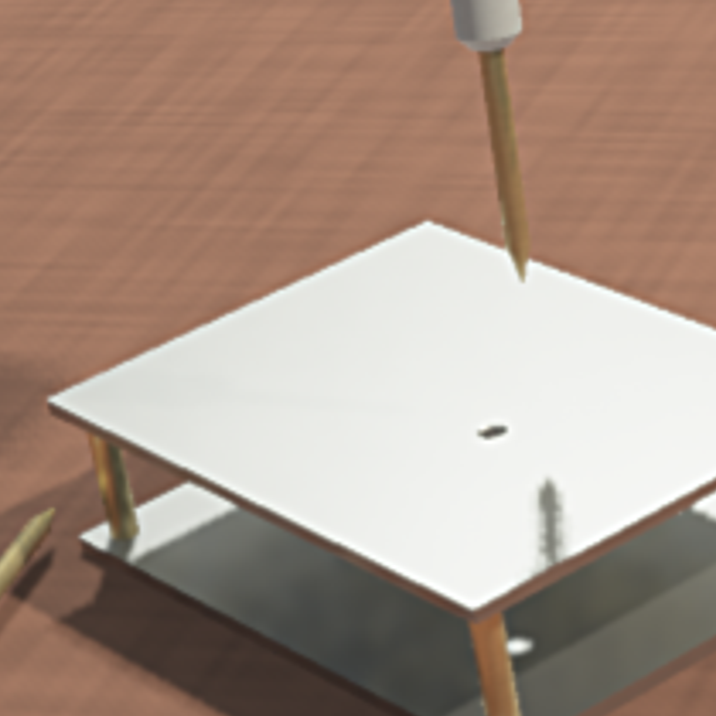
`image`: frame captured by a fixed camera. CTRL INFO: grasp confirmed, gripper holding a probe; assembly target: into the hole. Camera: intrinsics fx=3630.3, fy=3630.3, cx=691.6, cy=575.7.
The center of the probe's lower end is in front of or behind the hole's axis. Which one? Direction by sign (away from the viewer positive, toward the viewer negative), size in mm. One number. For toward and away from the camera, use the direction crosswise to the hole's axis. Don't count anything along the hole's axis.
+4
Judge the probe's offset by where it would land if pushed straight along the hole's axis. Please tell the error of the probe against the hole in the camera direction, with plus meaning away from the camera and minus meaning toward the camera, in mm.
+4 mm
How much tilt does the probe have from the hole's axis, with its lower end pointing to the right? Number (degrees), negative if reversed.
-1.3
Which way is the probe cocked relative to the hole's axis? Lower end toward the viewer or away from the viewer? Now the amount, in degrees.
8.7° toward
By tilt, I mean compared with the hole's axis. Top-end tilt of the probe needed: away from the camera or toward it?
The top end needs tilting 8.7° toward the camera.
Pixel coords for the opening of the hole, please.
(492, 431)
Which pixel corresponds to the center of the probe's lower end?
(522, 282)
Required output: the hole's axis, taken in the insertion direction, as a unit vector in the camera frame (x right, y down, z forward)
[0.12, 0.86, 0.50]
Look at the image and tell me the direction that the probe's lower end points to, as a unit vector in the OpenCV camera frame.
[0.11, 0.93, 0.36]
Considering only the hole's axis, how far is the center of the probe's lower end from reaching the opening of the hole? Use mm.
22 mm
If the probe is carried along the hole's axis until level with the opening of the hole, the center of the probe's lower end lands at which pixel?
(543, 412)
